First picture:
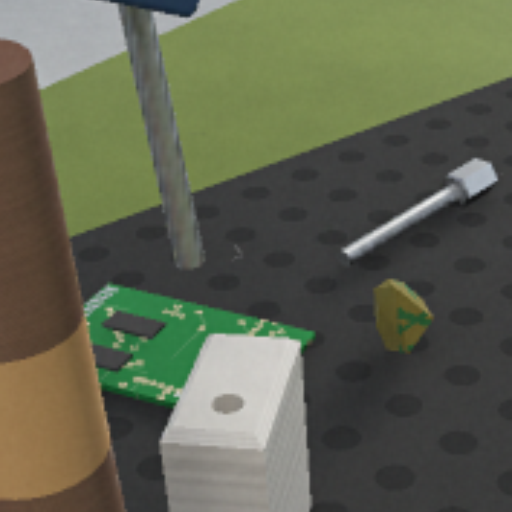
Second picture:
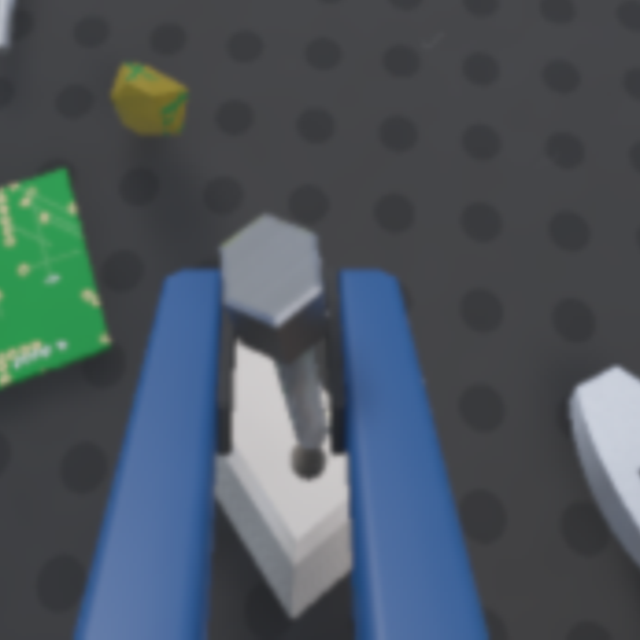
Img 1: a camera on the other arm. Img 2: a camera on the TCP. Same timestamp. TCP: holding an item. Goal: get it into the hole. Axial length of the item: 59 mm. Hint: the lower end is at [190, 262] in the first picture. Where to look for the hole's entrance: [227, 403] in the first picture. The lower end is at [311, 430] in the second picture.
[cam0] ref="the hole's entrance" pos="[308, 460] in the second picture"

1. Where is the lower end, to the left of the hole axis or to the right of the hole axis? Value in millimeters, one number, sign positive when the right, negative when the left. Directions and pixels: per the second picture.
-0.1

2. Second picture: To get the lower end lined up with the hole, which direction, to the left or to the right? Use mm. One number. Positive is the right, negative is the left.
0.1

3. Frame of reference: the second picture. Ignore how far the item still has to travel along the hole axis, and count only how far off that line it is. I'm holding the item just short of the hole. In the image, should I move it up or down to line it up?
up

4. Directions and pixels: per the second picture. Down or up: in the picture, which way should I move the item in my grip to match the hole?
up

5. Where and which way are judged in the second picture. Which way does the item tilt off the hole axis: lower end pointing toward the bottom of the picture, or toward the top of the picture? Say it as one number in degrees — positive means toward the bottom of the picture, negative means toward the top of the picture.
-2.8

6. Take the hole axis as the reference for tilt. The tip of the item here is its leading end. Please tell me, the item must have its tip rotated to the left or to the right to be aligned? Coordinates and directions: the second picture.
To the left.

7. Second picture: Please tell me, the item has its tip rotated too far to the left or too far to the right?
Too far to the right.
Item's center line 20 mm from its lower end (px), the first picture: [163, 138]
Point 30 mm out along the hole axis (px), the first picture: [211, 244]
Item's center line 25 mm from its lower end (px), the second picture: [297, 373]
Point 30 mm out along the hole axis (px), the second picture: [312, 391]
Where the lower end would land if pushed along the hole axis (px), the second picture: [307, 491]
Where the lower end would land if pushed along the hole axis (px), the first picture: [208, 414]

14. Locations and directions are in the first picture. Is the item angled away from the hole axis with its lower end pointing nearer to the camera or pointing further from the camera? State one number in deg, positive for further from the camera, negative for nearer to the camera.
-2.1
